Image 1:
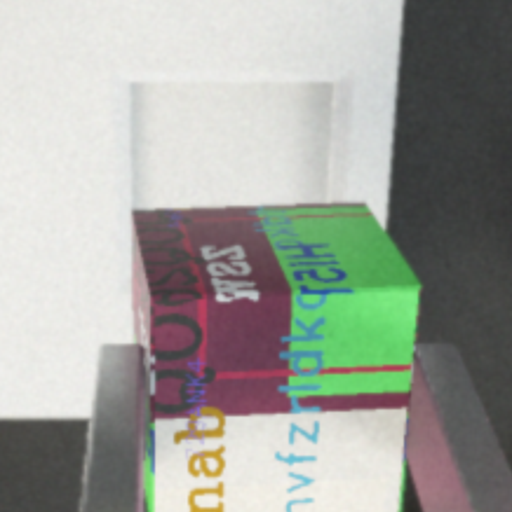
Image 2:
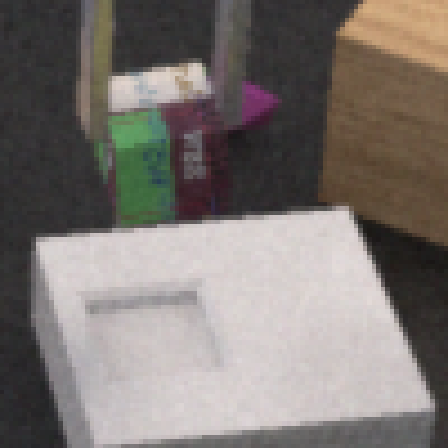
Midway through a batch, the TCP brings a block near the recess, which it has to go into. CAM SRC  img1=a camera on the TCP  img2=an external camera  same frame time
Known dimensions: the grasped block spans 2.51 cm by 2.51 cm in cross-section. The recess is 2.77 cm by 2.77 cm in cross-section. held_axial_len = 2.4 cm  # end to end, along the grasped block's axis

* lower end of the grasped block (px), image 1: [245, 312]
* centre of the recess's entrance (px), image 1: [231, 186]
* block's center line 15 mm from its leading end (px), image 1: [267, 371]
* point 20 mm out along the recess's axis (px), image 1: [237, 237]
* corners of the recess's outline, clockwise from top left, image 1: [128, 85], [338, 85], [327, 280], [131, 280]
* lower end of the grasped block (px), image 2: [163, 188]
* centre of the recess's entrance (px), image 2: [154, 329]
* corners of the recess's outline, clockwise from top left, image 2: [84, 296], [198, 284], [226, 363], [108, 375]
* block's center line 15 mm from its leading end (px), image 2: [160, 136]
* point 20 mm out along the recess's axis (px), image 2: [158, 264]
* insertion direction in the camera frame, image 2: [-0.01, 0.81, 0.58]
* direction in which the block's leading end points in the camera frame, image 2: [0.09, 0.80, 0.59]
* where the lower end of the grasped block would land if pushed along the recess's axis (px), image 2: [154, 326]
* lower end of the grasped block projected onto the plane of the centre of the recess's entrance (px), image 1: [230, 192]
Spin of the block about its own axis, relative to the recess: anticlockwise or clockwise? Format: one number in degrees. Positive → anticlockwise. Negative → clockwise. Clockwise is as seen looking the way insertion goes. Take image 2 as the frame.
0
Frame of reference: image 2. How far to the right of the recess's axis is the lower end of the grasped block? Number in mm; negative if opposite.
-0.1
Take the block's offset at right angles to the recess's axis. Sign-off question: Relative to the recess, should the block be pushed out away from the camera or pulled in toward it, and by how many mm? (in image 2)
In toward the camera, 0.8 mm
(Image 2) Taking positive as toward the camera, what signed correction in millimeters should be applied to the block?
+0.8 mm
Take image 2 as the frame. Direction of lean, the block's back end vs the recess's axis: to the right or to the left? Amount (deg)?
6° left
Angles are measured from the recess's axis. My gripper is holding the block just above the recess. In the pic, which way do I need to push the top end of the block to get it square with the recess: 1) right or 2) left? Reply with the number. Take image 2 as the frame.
1
